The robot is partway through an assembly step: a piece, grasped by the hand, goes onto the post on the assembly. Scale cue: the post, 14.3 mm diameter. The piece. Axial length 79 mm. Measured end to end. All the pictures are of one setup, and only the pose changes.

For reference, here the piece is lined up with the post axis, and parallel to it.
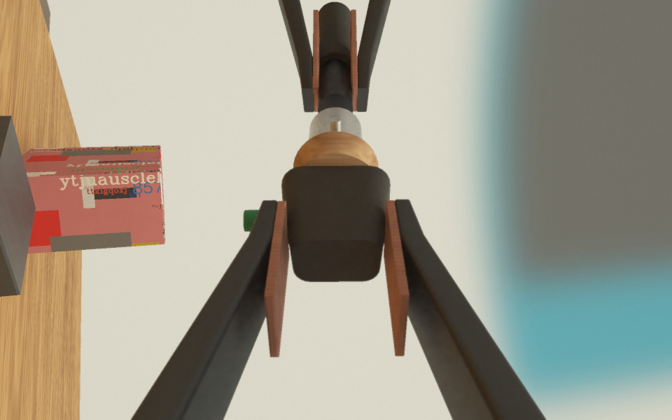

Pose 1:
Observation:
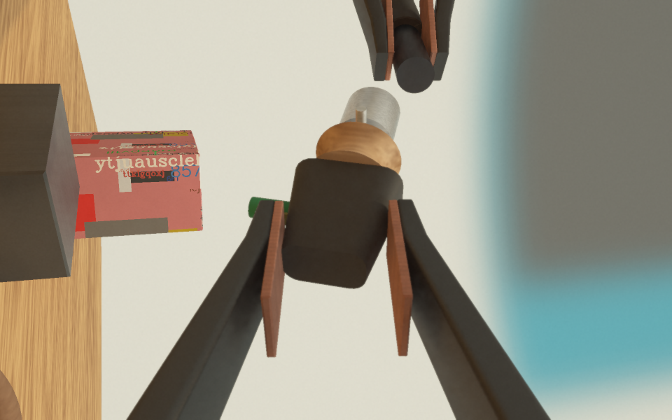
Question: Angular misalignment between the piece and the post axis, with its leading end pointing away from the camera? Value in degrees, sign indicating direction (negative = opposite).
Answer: -6

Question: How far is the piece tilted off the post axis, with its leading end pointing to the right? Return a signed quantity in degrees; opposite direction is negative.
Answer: 15

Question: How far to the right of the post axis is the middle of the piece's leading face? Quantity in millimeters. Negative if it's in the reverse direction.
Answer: -17.8

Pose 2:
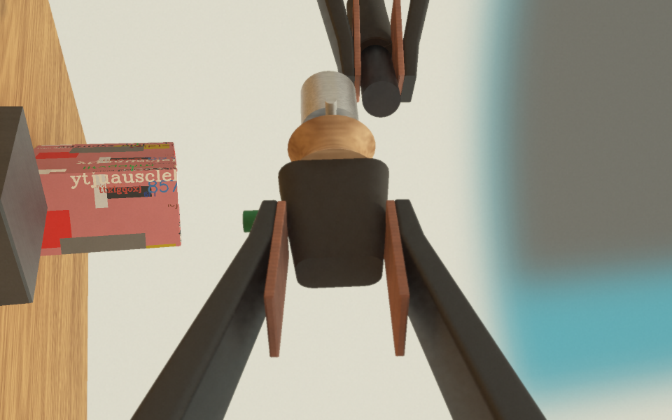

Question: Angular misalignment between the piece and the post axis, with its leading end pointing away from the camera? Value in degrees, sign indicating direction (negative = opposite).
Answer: -15

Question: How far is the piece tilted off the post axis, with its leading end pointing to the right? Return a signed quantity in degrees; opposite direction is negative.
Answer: -1

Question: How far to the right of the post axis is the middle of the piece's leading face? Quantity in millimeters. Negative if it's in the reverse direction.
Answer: -19.2

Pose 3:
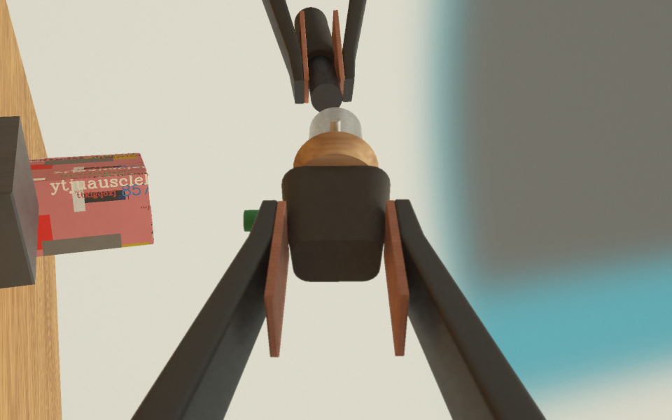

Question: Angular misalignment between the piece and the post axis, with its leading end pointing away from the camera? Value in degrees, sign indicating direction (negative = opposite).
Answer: -1

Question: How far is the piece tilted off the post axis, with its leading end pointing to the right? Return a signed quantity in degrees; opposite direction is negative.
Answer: 5

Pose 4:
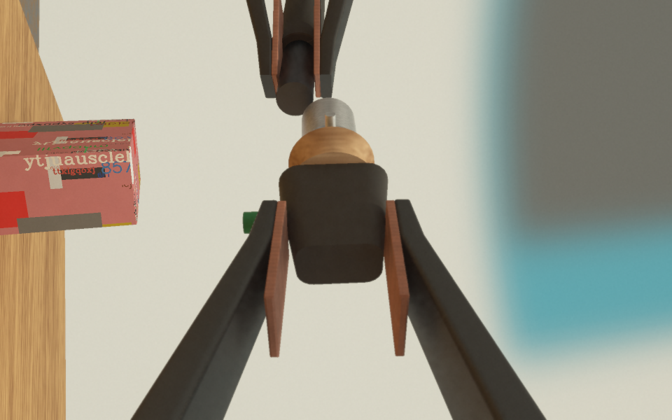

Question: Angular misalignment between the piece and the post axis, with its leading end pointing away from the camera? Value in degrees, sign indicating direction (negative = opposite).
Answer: 0

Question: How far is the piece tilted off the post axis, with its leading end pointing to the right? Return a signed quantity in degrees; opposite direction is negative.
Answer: -3

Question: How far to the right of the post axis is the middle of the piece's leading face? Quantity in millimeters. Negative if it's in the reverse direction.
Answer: 13.1
